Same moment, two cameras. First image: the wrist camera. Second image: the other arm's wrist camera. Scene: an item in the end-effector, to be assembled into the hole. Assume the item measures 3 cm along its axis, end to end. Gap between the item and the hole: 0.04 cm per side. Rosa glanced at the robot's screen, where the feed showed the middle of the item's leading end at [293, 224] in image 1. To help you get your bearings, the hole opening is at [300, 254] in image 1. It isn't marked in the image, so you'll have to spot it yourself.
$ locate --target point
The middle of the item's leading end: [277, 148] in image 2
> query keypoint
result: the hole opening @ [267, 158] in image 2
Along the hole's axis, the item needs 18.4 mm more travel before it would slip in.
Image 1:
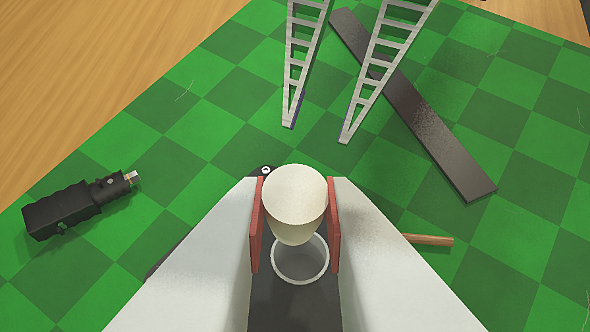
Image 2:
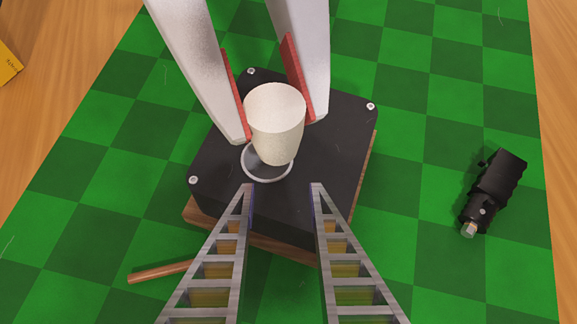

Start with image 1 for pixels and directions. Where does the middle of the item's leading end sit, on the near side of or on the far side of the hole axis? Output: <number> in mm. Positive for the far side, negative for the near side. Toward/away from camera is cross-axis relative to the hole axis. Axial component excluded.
+6

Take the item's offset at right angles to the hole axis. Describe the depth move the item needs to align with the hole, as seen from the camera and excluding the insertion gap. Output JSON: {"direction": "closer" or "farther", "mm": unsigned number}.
{"direction": "closer", "mm": 6}

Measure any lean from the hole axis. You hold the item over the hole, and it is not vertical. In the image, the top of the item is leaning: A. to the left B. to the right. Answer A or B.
B
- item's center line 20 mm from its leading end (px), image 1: [294, 204]
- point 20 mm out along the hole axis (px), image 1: [300, 237]
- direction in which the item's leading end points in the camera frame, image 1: [-0.03, 0.51, 0.86]
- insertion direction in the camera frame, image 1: [0.00, 0.55, 0.84]
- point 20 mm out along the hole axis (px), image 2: [266, 137]
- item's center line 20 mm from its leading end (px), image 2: [275, 122]
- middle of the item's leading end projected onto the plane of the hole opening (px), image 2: [276, 166]
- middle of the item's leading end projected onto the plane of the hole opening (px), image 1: [293, 241]

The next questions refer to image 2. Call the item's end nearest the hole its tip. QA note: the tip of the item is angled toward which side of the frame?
Right

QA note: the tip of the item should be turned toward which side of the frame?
Left

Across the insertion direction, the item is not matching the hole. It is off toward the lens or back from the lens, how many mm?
Toward the lens, 5 mm.
